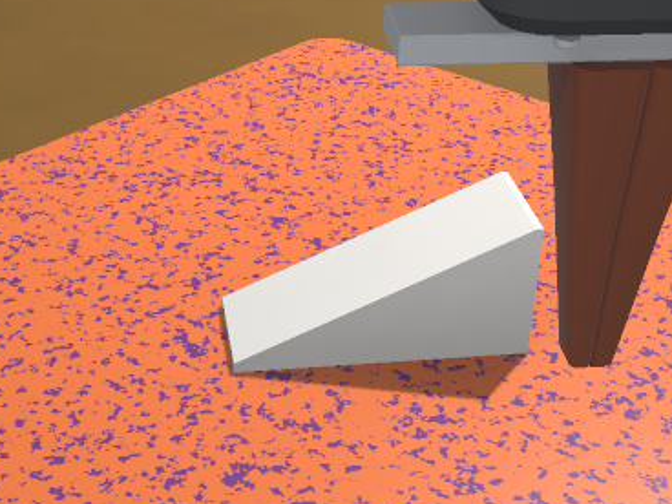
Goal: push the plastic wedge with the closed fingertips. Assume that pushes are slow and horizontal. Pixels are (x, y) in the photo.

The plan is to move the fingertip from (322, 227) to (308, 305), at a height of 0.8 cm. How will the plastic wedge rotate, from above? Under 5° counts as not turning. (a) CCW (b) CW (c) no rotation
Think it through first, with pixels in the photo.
In the photo, it goes mostly down.
The center of mass is at (414, 286). Projected to the push's height, it's at (413, 302).
The push's line passes left of the center of mass.
Pushing down, left of the center of mass, turns it counterclockwise.
Answer: a
